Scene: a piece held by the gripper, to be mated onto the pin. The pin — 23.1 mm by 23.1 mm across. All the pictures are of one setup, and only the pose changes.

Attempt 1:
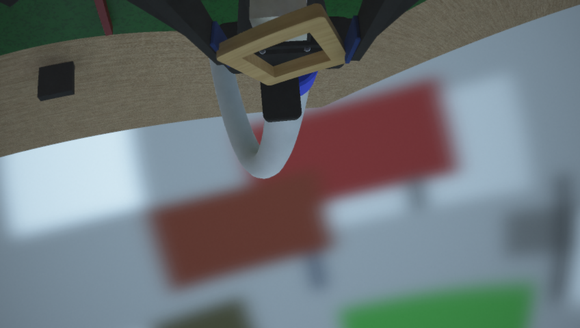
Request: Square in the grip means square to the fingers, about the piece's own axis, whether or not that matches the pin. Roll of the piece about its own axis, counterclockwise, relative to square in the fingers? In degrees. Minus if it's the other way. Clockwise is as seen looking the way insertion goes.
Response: 22

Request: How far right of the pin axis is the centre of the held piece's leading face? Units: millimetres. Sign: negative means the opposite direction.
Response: 2.6

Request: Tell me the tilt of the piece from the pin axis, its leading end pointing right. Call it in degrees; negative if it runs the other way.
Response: -7

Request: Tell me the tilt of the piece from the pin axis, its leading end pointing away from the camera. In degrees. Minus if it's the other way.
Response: 3
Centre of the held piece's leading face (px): (287,45)
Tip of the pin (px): (280,30)

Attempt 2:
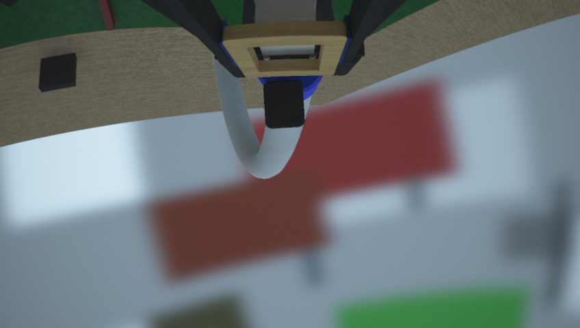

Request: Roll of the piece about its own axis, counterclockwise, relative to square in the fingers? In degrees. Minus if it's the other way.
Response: 0

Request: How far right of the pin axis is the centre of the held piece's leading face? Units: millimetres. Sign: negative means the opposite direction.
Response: 0.0

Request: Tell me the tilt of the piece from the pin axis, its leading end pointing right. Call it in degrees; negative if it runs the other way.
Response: 0

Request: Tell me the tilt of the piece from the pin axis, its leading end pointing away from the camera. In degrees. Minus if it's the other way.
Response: 0
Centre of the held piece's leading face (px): (286,46)
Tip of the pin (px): (286,43)

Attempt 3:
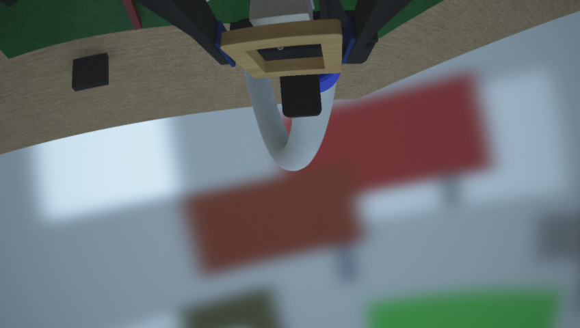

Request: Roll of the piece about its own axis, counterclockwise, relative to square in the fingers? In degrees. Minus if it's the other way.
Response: 8

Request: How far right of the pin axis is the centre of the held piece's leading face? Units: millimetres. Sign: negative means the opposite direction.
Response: 1.8

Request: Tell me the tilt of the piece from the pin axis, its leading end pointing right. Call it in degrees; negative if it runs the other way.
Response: 0

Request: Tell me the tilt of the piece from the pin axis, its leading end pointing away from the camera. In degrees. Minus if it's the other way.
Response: 0
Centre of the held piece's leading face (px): (288,46)
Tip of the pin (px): (284,29)

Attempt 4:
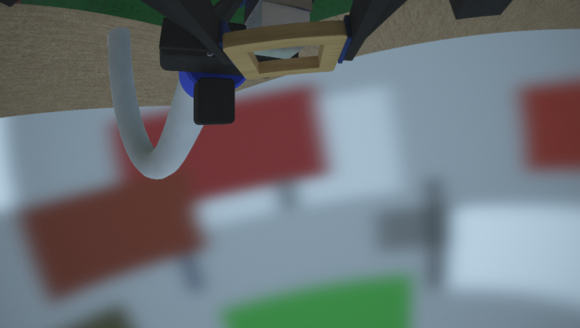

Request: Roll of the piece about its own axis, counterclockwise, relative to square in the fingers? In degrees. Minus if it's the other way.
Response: 0

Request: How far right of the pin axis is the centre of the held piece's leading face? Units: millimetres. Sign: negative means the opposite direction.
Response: 4.3

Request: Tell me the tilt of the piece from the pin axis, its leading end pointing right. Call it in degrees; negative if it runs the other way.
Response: -5

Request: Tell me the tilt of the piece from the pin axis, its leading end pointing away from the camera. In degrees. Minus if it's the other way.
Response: -2
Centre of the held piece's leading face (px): (286,47)
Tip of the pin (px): (276,47)
